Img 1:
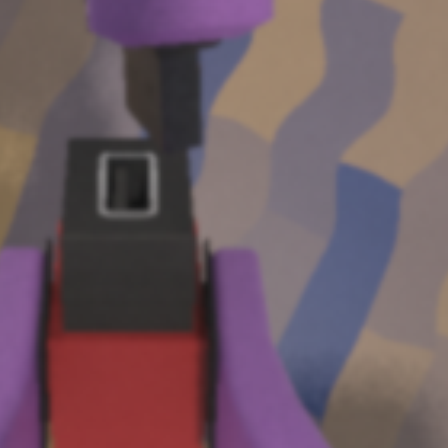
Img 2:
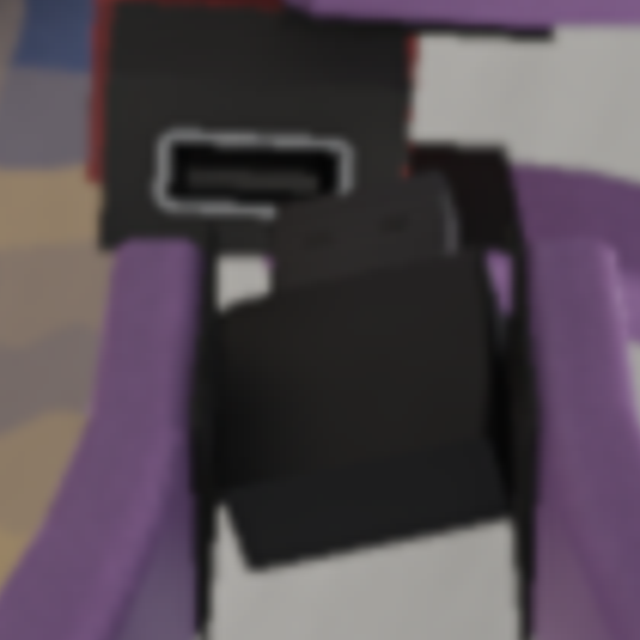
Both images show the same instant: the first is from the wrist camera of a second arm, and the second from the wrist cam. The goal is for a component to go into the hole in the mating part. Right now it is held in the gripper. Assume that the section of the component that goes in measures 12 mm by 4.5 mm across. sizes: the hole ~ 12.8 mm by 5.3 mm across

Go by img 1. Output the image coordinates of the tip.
(163, 128)
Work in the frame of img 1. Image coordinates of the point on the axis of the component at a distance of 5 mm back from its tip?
(161, 85)
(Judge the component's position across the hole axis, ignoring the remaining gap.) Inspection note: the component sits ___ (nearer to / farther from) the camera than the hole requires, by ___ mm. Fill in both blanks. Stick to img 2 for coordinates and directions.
Nearer to, 2.9 mm
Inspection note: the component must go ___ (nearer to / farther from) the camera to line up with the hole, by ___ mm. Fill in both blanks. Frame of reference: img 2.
Farther from, 2.9 mm
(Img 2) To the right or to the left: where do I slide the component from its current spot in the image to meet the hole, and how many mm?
To the left, 7.7 mm
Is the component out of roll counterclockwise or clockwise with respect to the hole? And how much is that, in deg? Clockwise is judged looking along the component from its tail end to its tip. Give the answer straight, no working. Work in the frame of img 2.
19.7° counterclockwise
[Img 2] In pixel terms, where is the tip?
(364, 213)
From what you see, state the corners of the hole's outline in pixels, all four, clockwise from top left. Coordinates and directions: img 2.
(168, 138), (343, 148), (337, 210), (164, 201)
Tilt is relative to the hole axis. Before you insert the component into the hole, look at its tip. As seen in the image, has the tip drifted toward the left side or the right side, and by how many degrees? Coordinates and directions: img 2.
The right side, 2.4 degrees
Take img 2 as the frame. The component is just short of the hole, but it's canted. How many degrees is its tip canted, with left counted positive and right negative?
-2.4°
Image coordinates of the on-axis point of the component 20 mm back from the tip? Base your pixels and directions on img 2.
(365, 389)
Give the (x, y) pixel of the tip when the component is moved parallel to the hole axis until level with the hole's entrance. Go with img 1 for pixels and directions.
(162, 217)
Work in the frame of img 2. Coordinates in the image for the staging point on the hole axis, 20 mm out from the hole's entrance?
(254, 323)
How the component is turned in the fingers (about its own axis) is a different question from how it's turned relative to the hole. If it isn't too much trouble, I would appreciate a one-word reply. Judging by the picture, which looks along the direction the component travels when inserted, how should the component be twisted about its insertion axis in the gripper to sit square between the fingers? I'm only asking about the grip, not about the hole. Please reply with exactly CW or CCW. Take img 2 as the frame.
CW
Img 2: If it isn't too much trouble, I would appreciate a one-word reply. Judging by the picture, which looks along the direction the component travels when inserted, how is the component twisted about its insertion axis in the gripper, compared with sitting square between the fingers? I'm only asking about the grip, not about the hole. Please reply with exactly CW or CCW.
CCW
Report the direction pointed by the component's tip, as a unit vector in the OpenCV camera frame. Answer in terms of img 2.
[-0.01, -0.48, 0.88]
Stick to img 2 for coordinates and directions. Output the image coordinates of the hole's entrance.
(253, 175)
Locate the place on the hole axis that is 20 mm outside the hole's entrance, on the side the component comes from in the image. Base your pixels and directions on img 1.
(127, 25)
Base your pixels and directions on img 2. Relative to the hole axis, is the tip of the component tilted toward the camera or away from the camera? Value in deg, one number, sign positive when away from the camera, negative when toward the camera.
-2.7
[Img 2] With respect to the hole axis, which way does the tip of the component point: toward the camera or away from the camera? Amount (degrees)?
2.7° toward
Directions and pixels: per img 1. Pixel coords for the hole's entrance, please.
(127, 183)
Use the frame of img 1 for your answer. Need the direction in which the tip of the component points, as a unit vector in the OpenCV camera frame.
[0.05, 0.89, 0.44]
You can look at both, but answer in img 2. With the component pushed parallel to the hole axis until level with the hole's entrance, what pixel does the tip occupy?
(358, 135)
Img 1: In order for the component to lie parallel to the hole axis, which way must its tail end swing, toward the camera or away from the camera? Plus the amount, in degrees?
2.1° toward
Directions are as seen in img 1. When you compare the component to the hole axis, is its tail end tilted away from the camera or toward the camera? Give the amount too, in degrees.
2.1° away
